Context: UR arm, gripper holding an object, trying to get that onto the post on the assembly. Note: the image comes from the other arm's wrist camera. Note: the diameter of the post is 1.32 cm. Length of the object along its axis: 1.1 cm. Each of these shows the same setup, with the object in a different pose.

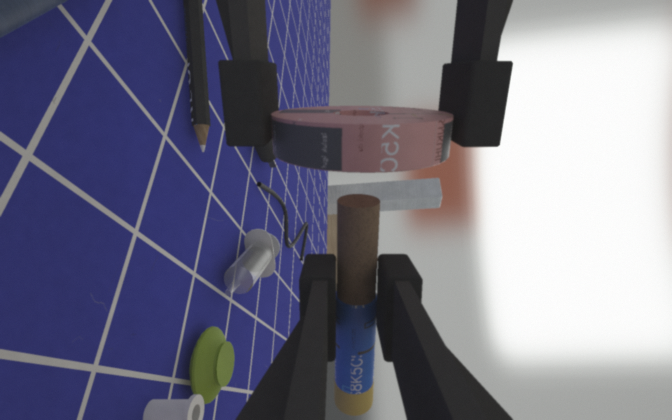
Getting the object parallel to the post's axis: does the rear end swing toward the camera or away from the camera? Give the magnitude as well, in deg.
0°
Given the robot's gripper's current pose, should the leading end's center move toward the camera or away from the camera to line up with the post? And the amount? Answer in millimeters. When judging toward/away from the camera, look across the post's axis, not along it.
0.0 mm
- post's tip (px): (358, 200)
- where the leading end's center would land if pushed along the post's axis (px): (358, 200)
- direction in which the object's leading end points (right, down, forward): [0.00, 0.94, 0.35]

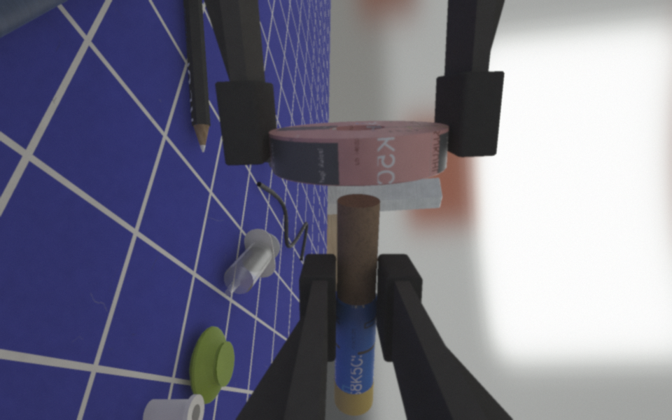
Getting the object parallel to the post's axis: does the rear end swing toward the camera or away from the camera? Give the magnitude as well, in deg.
toward, 3°
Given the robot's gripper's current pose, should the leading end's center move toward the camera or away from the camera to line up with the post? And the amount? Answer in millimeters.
away, 0.7 mm
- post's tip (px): (358, 200)
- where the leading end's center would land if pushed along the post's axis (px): (357, 201)
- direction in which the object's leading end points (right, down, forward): [0.04, 0.95, 0.31]

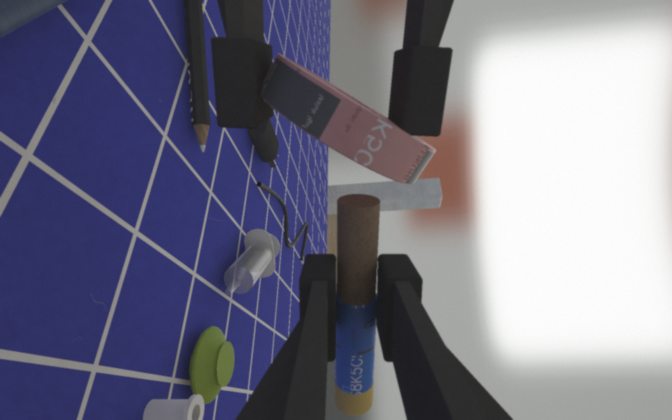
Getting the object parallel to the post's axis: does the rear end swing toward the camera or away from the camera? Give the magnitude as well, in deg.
toward, 2°
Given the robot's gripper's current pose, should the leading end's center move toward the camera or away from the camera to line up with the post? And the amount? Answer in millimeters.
away, 0.8 mm
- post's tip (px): (358, 200)
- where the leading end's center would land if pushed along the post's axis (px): (339, 201)
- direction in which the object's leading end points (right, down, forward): [-0.50, 0.81, 0.30]

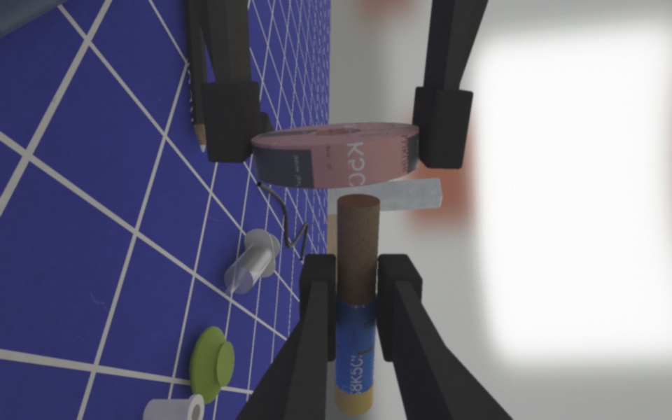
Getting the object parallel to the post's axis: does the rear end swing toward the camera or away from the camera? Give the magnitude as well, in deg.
toward, 2°
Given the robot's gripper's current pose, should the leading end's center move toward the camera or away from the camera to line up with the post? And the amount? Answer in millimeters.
toward, 5.4 mm
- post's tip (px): (358, 200)
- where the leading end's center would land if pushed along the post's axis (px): (336, 194)
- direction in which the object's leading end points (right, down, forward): [0.07, 0.94, 0.32]

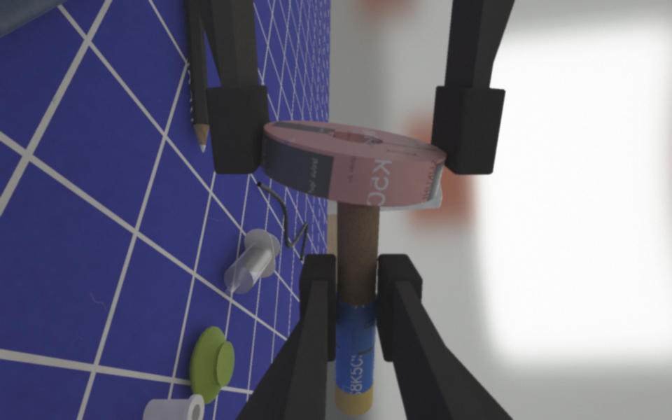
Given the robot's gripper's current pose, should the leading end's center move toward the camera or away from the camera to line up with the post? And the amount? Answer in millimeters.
away, 4.0 mm
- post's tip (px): (358, 200)
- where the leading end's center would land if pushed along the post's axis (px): (348, 204)
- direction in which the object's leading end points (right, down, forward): [-0.14, 0.93, 0.35]

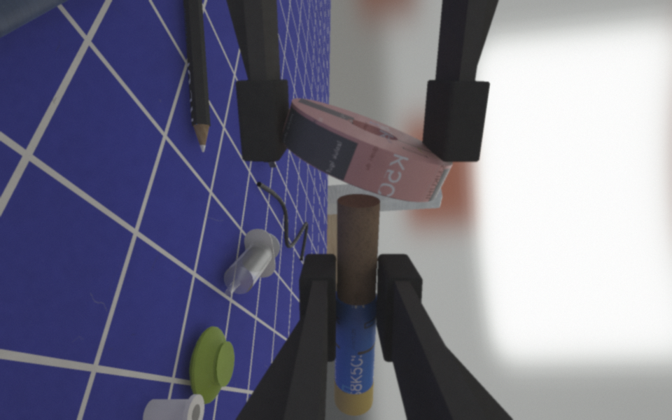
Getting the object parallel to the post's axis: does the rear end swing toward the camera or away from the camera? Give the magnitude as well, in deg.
away, 1°
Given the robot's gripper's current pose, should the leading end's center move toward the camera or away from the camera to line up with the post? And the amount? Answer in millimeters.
toward, 3.8 mm
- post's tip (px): (358, 200)
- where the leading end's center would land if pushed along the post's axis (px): (358, 196)
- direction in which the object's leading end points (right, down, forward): [-0.34, 0.87, 0.36]

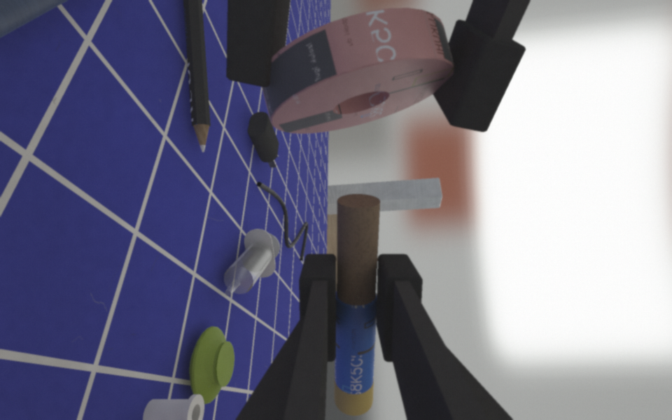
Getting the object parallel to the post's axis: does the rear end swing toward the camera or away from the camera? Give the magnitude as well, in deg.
toward, 20°
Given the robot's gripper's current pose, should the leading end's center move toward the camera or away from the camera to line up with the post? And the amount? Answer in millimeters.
away, 2.8 mm
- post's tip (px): (358, 200)
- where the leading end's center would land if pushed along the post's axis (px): (358, 203)
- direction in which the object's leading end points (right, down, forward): [0.25, 0.97, -0.01]

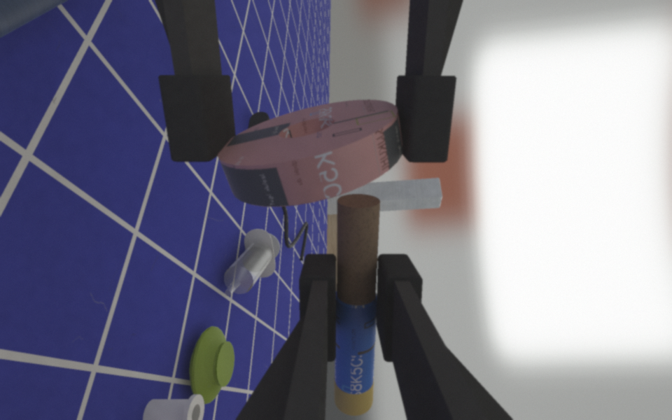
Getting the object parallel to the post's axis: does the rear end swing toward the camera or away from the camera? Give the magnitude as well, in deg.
away, 8°
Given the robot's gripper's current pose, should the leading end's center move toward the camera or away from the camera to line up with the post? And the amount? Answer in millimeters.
away, 2.3 mm
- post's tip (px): (358, 200)
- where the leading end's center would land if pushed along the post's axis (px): (317, 202)
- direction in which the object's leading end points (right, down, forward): [0.22, 0.86, 0.46]
